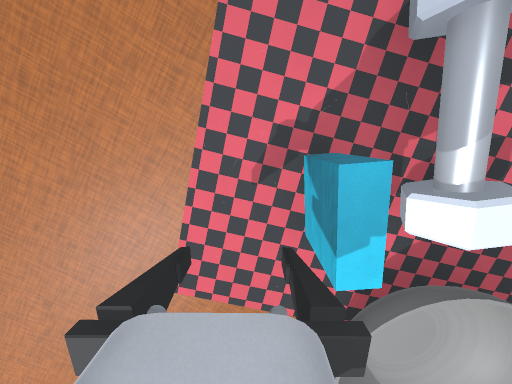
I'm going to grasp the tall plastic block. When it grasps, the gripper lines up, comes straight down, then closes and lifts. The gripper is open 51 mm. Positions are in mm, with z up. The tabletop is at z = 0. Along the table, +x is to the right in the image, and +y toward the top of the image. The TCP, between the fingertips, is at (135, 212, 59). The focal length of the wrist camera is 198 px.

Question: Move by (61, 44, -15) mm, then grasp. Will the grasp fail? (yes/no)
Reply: no

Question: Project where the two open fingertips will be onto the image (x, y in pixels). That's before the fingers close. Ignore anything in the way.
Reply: (298, 174) and (385, 174)

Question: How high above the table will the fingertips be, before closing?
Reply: 45 mm

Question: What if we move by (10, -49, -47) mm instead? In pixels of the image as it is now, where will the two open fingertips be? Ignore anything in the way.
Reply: (224, 275) and (284, 276)

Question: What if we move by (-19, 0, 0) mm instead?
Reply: (156, 255) and (247, 255)

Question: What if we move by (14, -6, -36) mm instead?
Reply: (225, 235) and (293, 236)

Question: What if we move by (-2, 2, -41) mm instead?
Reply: (205, 222) and (272, 223)

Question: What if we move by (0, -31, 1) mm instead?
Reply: (194, 303) and (280, 303)

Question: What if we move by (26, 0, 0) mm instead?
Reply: (237, 255) and (327, 255)

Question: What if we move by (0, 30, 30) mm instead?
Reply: (159, 228) and (294, 229)

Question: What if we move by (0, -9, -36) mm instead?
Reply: (207, 239) and (275, 239)
